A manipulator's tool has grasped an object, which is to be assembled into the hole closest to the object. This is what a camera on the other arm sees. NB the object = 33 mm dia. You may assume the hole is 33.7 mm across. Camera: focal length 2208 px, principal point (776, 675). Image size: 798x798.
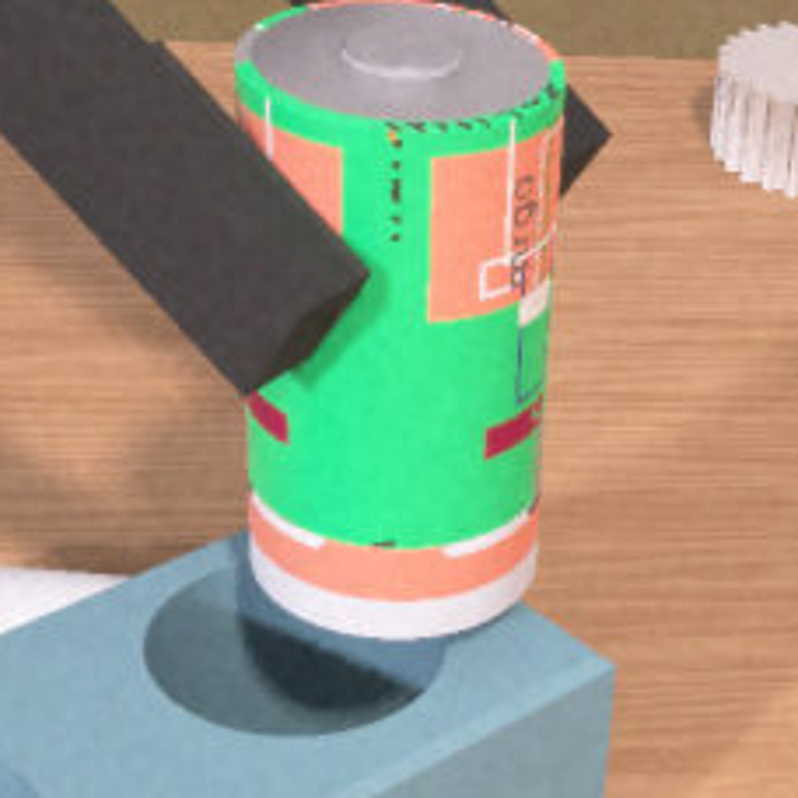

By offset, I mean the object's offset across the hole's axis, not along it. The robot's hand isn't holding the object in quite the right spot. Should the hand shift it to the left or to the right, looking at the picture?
It should shift it to the left.

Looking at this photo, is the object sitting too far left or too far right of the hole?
It's sitting too far right.

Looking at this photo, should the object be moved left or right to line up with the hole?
It should be moved left.

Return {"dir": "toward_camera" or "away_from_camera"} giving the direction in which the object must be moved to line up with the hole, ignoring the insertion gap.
{"dir": "toward_camera"}
